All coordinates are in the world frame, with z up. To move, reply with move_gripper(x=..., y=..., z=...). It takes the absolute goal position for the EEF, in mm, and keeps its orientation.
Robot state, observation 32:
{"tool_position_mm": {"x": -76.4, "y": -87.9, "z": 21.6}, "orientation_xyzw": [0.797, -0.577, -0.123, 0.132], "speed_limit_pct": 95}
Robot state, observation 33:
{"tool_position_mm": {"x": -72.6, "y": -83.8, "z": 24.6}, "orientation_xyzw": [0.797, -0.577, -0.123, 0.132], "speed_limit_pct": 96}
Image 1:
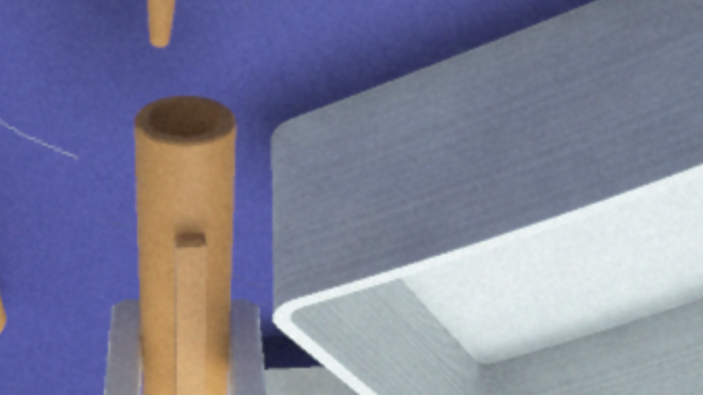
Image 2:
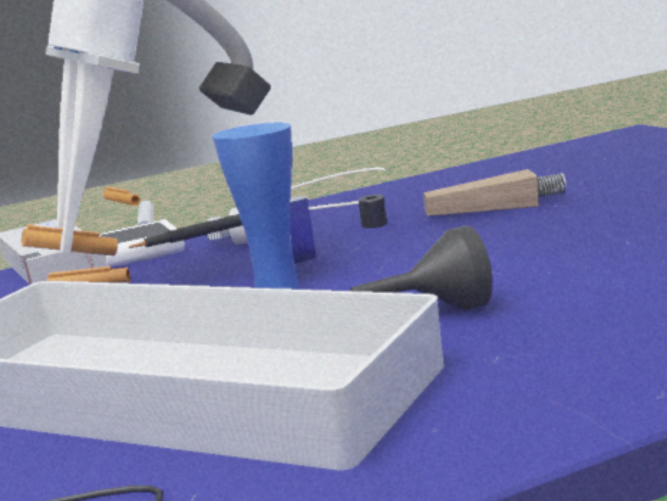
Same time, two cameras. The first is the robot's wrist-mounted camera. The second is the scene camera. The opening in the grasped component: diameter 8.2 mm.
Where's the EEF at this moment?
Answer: {"x": -72.6, "y": -83.8, "z": 24.6}
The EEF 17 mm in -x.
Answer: move_gripper(x=-89.6, y=-83.8, z=24.6)
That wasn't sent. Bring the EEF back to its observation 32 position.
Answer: move_gripper(x=-76.4, y=-87.9, z=21.6)
